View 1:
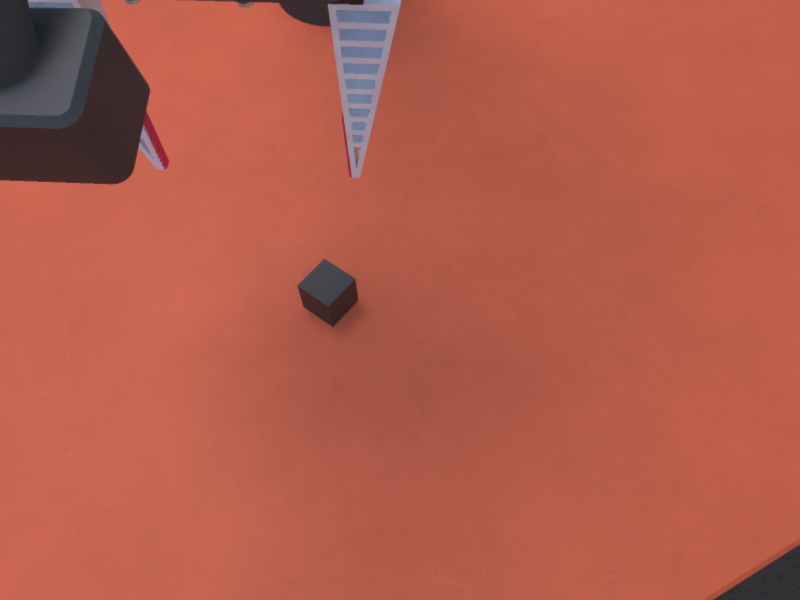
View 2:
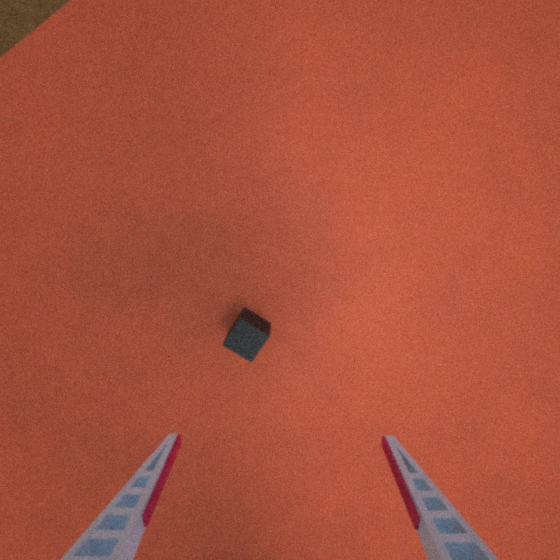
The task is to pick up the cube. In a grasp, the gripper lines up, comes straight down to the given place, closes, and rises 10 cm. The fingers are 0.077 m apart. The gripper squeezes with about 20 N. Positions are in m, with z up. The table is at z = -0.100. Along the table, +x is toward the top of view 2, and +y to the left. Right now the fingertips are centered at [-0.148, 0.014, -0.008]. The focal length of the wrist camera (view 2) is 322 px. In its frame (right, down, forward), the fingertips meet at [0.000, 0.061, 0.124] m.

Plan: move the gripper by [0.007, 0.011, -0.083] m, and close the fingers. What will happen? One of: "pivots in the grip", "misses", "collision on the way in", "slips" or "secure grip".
secure grip

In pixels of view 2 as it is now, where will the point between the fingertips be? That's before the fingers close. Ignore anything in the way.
[263, 334]
